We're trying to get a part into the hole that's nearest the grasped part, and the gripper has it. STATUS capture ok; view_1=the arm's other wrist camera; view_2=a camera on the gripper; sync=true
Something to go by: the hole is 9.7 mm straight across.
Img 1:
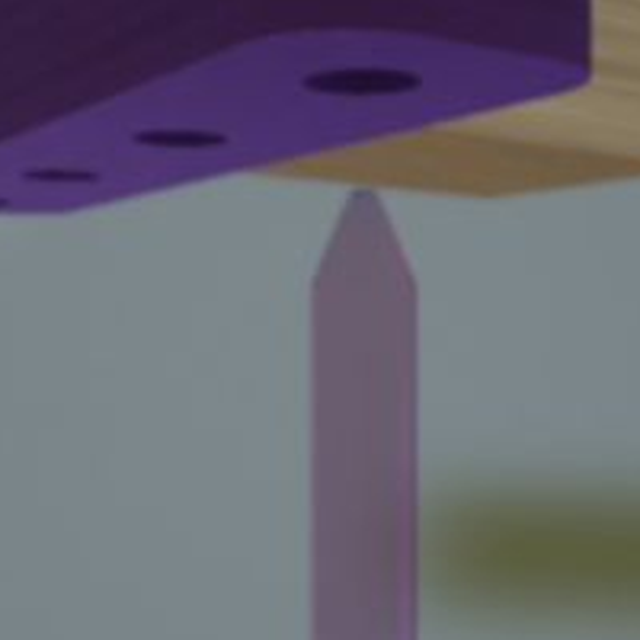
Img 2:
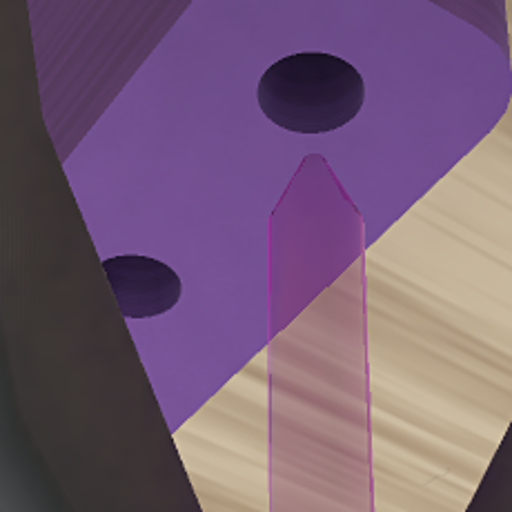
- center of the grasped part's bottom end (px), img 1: (363, 191)
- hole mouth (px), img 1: (362, 82)
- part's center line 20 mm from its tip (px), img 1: (363, 444)
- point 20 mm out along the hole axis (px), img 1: (362, 334)
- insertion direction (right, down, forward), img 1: [0.00, -1.00, 0.00]
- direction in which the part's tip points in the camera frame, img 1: [0.00, -1.00, 0.00]
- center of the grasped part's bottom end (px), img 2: (313, 161)
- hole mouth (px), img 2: (311, 93)
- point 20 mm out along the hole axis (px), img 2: (314, 266)
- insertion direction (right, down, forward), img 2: [-0.01, -0.88, 0.48]
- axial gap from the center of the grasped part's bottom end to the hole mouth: 0.9 cm
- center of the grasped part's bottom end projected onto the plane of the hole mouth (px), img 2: (312, 89)
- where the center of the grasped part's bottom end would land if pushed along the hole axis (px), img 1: (363, 81)
